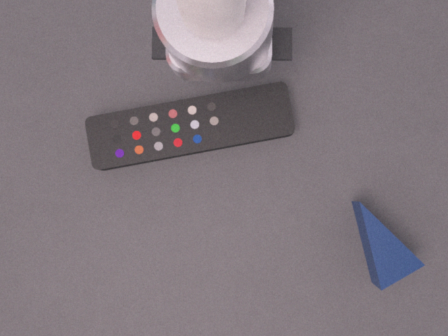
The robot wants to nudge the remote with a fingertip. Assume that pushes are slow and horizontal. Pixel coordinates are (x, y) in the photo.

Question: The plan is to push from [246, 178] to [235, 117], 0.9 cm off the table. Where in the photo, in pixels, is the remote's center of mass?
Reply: [191, 126]

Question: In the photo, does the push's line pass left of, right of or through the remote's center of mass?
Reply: Right of it

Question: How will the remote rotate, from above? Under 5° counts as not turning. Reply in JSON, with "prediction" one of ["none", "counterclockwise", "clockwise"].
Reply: {"prediction": "counterclockwise"}
